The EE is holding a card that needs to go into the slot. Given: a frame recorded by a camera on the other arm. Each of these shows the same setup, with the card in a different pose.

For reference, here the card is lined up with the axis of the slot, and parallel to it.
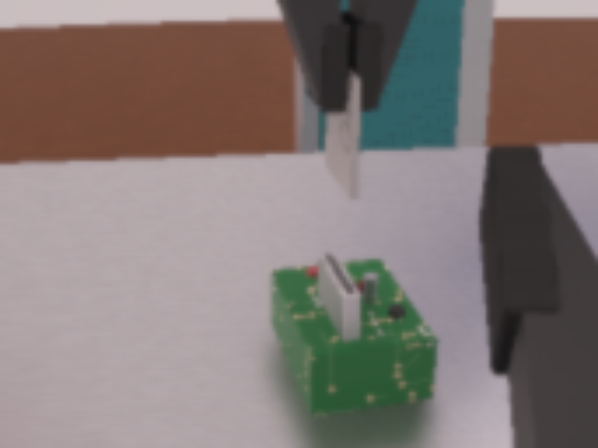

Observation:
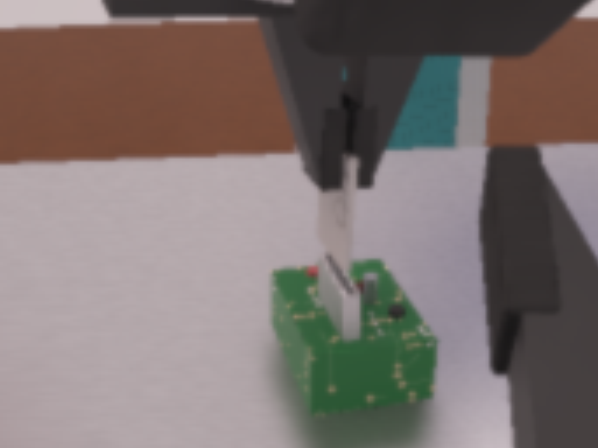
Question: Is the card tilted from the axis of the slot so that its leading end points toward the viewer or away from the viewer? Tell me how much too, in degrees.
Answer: toward, 2.0 degrees
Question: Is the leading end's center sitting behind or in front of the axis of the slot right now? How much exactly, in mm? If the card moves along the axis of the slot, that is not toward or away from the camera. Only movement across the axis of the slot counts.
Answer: behind, 6.8 mm
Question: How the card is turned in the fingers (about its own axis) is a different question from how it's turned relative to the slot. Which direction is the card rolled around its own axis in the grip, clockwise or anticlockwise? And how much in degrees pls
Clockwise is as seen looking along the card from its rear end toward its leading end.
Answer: 0.0 degrees
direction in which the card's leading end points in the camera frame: [-0.07, 0.95, 0.31]
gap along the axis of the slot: 2.3 mm

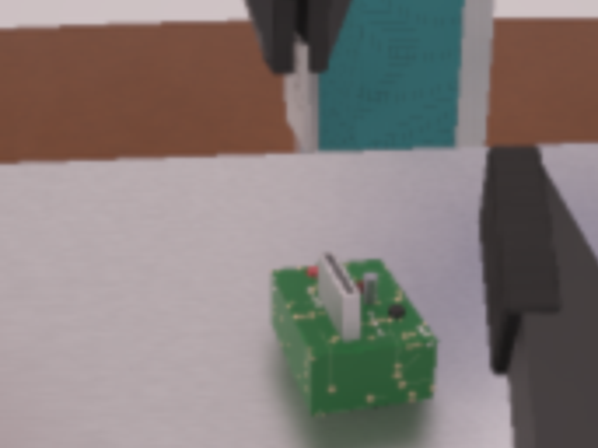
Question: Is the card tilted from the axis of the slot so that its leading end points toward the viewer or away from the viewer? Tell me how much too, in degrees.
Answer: away, 5.8 degrees
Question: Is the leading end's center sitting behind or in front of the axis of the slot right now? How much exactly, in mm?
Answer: behind, 32.8 mm
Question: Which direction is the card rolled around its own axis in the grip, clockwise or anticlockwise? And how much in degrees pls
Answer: anticlockwise, 0.2 degrees
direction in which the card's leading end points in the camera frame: [0.03, 0.90, 0.44]
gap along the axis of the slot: 28.1 mm

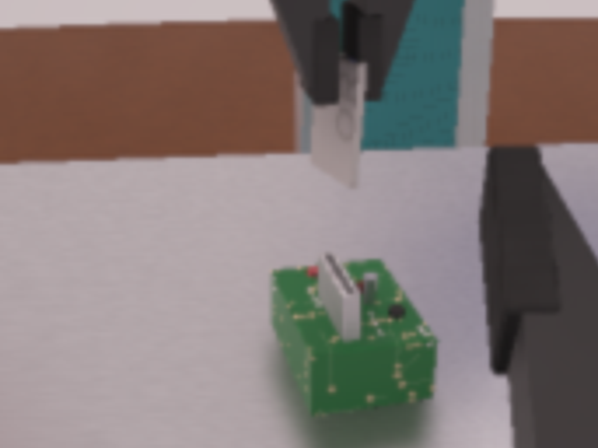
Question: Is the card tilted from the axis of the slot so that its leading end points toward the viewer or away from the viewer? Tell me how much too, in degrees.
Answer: toward, 5.4 degrees
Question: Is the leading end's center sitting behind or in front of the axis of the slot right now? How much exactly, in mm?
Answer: in front, 1.2 mm
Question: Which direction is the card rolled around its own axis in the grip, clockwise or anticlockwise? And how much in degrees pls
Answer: anticlockwise, 11.2 degrees
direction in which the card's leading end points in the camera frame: [-0.07, 0.96, 0.26]
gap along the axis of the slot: 29.1 mm

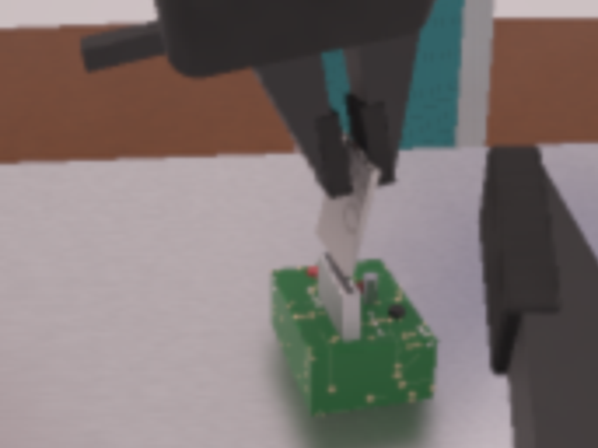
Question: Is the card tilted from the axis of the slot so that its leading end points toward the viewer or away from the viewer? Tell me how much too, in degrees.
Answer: away, 2.1 degrees
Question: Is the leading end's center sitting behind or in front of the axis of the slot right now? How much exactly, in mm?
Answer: behind, 4.6 mm
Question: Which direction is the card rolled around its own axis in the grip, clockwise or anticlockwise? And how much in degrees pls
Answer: anticlockwise, 4.2 degrees
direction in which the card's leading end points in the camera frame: [-0.23, 0.90, 0.37]
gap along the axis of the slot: 3.2 mm

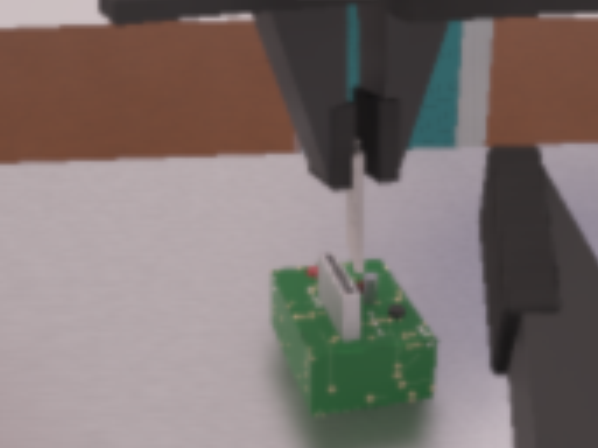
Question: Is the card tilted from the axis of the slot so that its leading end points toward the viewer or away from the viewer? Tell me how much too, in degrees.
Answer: toward, 3.0 degrees
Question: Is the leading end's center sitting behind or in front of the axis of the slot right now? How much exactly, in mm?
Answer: in front, 2.4 mm
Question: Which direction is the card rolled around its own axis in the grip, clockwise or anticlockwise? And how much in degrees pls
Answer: clockwise, 18.4 degrees
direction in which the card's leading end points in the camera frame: [0.00, 0.95, 0.30]
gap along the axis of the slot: 6.7 mm

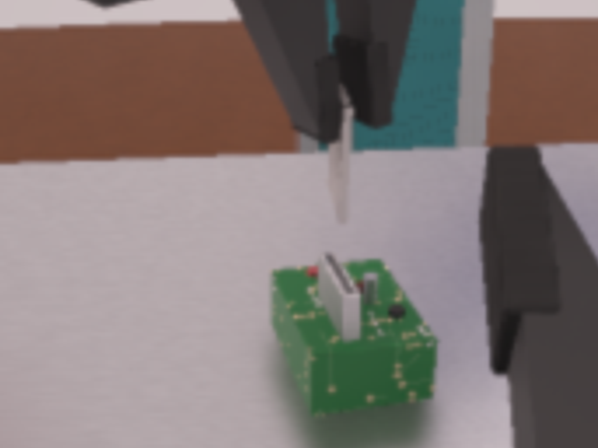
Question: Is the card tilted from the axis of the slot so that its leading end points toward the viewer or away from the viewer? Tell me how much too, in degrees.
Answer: away, 2.4 degrees
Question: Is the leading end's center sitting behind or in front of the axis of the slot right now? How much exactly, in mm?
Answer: behind, 3.2 mm
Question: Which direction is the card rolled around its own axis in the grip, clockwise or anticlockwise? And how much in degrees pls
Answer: clockwise, 25.5 degrees
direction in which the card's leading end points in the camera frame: [-0.05, 0.92, 0.39]
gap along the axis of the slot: 19.1 mm

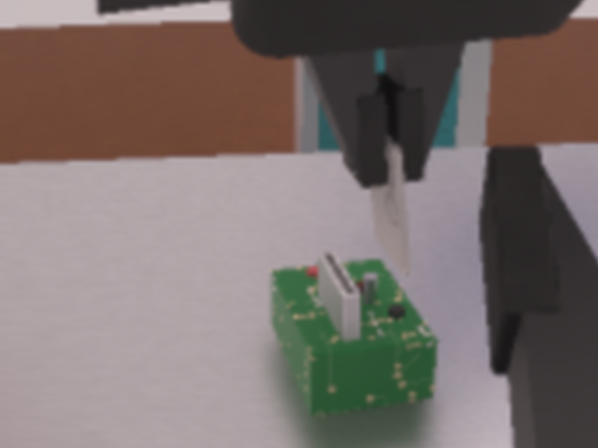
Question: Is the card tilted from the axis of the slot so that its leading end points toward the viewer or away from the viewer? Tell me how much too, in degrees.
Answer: toward, 0.7 degrees
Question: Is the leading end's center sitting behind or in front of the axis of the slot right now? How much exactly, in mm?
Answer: in front, 23.5 mm
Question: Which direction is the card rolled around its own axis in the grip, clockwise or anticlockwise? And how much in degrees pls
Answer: 0.0 degrees
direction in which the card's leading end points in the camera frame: [0.10, 0.94, 0.33]
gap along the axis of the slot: 17.3 mm
